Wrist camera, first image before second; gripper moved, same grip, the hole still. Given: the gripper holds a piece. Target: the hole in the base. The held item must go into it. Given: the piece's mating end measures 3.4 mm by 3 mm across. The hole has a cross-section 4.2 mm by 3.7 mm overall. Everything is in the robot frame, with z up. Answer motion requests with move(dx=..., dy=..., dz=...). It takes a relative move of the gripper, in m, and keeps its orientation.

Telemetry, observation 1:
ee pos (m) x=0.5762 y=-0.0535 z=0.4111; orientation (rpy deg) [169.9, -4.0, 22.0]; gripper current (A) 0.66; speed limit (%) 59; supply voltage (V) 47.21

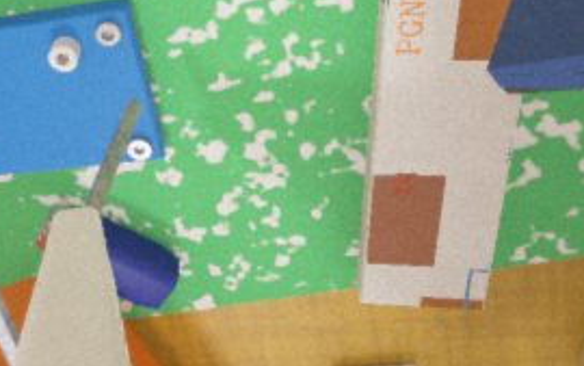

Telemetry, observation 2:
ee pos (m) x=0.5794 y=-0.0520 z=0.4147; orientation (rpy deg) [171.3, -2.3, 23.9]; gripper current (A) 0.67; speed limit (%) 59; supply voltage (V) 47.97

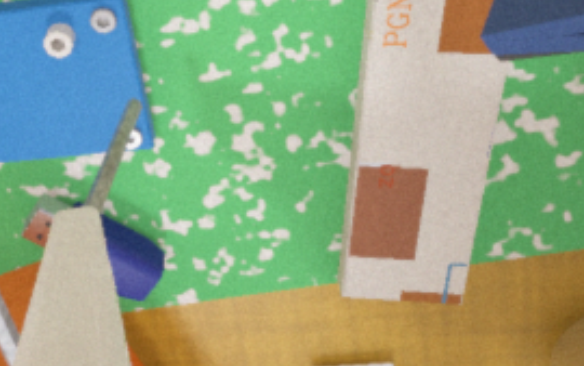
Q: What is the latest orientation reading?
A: [171.3, -2.3, 23.9]
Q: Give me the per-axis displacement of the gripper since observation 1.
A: x=0.0032 y=0.0015 z=0.0036
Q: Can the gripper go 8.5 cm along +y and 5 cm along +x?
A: move(dx=0.0500, dy=0.0850, dz=0.0000)
